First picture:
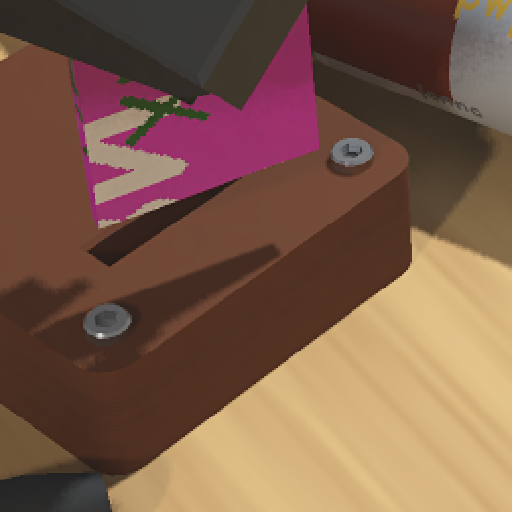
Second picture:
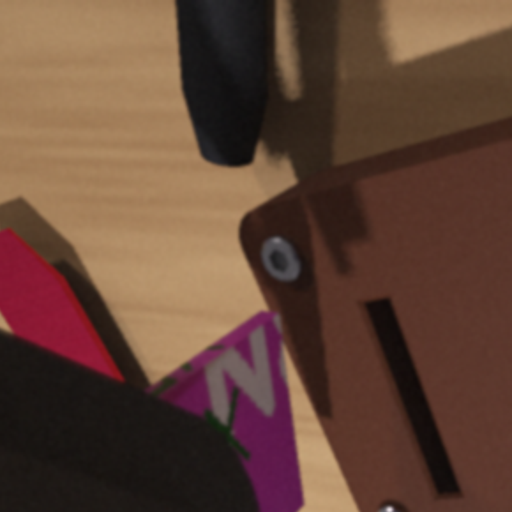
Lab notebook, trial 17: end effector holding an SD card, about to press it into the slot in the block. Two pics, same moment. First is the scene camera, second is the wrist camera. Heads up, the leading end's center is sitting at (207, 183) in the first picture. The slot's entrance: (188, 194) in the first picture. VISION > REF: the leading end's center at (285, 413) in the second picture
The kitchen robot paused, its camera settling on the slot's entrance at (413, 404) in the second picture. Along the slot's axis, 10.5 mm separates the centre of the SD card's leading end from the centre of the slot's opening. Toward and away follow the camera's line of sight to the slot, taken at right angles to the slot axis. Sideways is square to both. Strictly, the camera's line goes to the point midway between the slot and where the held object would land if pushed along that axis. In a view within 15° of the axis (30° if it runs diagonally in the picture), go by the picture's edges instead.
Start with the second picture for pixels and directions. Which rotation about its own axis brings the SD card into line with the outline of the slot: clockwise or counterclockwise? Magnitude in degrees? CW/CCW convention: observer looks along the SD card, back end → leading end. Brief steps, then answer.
Across its leading end, its midline runs from (271, 310) to (298, 502)
Matched to the slot, that would run from (239, 310) to (326, 504)
So it's rolled about 19° clockwise
Answer: counterclockwise, 19 degrees
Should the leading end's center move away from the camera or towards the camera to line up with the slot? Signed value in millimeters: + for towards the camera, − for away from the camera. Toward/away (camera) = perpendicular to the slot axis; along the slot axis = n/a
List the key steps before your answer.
The second picture: leading end at (285, 413), slot at (413, 404)
The first picture: leading end at (207, 183), slot at (188, 194)
Let g be the gap along the axis, d the offset away from the second picture's camera, and s the offset downward in the second picture
s ≈ -9.4 mm
In the second picture it looks 10.8 mm out along the axis: 0.62 g + 0.78 d + 0.05 s = 10.8
In the first picture it looks 0.9 mm out along the axis: 0.76 g - 0.24 d + 0.6 s = 0.9
Solving: g = 10.5 mm, d = 6.1 mm
Answer: 6.1
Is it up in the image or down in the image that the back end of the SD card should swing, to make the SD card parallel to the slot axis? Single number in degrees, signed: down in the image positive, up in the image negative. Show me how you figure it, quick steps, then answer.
Leading end at (285, 413)
10 mm back along its center line: (236, 456)
If it were straight, that would be at (237, 457)
The difference has a component of 1.6 px up in the image
At about 9.93 px/mm, that's 1.6 / 9.93 = 0.2 mm
Its back end leans asin(0.2 / 10) = 1° that way, so its leading end points down in the image
Answer: 1
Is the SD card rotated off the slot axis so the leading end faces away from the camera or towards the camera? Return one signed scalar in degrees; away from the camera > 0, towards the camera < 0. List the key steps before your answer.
If it were straight, the SD card would be seen about 44° from end-on
It's seen about 43° from end-on
Its back end leans 44 - 43 = 1° towards the camera, so its leading end points away from the camera
Answer: 1
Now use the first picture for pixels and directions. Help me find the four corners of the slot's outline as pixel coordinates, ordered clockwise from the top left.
(85, 247), (262, 130), (285, 144), (109, 263)
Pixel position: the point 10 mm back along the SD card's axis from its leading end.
(198, 107)
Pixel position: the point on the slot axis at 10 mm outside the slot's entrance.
(180, 122)
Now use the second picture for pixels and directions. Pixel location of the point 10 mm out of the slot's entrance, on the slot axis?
(376, 445)
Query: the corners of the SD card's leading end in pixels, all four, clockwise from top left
(262, 309), (279, 312), (305, 504), (290, 500)
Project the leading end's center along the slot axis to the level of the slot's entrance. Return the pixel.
(330, 373)
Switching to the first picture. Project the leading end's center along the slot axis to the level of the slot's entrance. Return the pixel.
(214, 261)
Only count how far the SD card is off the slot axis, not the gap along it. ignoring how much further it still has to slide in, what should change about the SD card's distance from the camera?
make it farther
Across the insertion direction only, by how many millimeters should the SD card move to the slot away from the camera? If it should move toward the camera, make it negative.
+10.9 mm
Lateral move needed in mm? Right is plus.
-2.1 mm
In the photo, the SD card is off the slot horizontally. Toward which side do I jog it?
The left side
